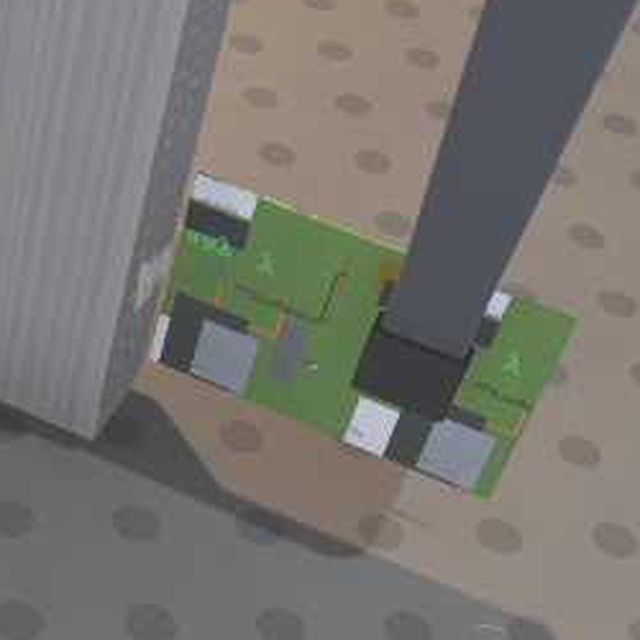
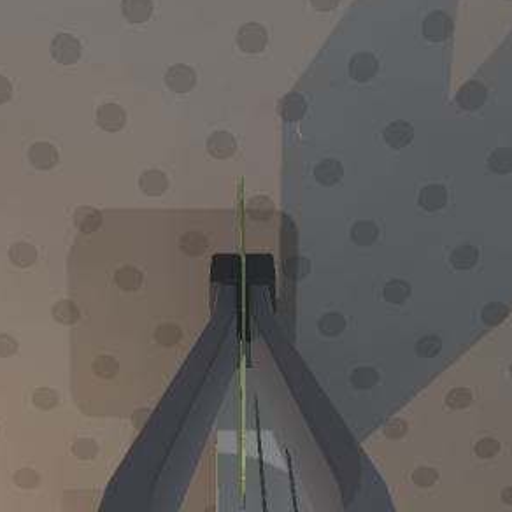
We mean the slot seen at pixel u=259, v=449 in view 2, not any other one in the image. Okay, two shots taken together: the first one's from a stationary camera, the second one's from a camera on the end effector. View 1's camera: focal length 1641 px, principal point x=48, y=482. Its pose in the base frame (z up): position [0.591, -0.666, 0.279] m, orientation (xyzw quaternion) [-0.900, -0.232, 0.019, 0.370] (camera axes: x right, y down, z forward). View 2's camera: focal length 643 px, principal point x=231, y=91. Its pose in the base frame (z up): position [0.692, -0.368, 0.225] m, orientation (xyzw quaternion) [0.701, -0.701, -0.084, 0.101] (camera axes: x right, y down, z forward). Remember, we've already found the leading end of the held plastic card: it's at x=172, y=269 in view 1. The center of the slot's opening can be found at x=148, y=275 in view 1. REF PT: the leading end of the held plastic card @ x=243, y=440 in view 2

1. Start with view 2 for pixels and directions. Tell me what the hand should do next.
Move the held plastic card 5.7 mm right. Then guide it straight in.
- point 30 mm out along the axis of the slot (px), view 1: x=271, y=325
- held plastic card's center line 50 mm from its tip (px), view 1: x=376, y=352
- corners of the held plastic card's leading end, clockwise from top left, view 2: x=241, y=388, x=243, y=388, x=245, y=506, x=242, y=506
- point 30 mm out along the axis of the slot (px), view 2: x=259, y=375
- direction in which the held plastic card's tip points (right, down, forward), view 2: [0.01, 0.97, 0.26]
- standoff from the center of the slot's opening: 3.6 mm
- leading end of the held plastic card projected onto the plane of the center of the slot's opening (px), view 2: x=243, y=449
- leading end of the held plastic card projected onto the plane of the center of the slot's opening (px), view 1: x=158, y=263
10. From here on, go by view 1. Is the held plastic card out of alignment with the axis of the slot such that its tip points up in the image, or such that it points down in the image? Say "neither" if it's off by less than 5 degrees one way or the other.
neither
